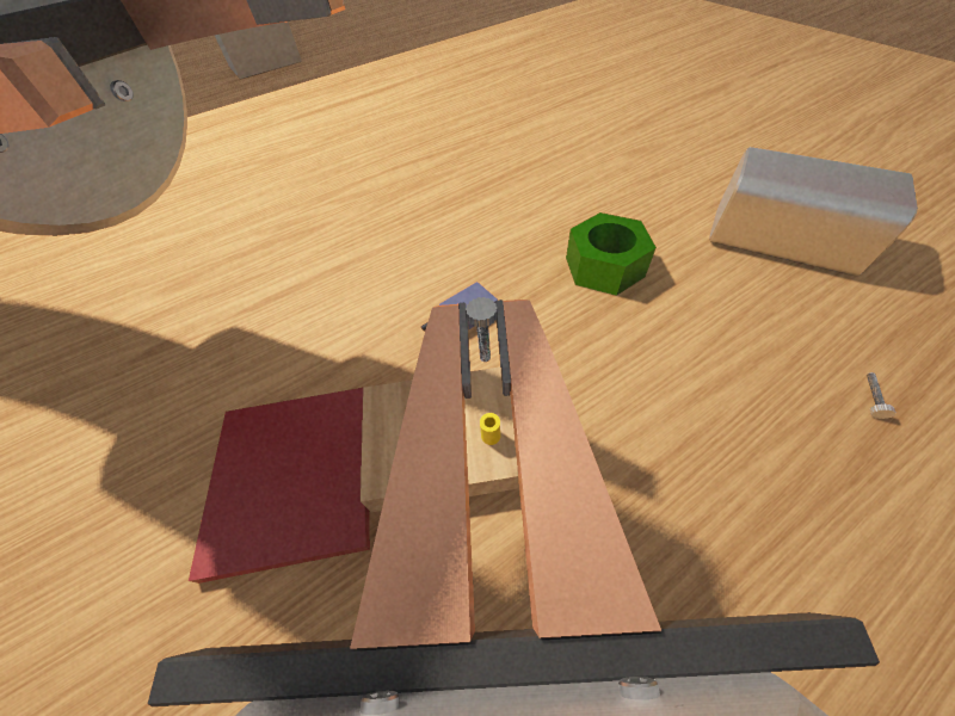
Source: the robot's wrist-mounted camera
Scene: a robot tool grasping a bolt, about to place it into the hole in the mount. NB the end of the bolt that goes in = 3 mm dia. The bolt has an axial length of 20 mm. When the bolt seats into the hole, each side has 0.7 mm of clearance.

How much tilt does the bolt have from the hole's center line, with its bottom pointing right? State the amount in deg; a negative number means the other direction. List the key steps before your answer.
Bottom at (485, 358)
10 mm back along its center line: (483, 334)
If it were straight, that would be at (483, 334)
The difference has a component of 0.3 px left
At about 4.01 px/mm, that's 0.3 / 4.01 = 0.1 mm
Its back end leans asin(0.1 / 10) = 1° that way, so its bottom points right
So: 1
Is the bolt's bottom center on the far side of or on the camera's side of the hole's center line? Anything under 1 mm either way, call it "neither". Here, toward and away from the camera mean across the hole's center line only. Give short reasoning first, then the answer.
Bottom at (485, 358), hole at (489, 422)
Gap along the axis ≈ 43.5 mm
Pushed straight in, it lands at (490, 428)
Its miss has a component of 6.8 px towards the camera
Scale that way ≈ 2.54 px/mm
Offset = 6.8 / 2.54 = 2.7 mm
So: Camera's side
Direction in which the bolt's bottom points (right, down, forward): [0.06, 0.58, 0.81]
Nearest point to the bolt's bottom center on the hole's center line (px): (485, 350)
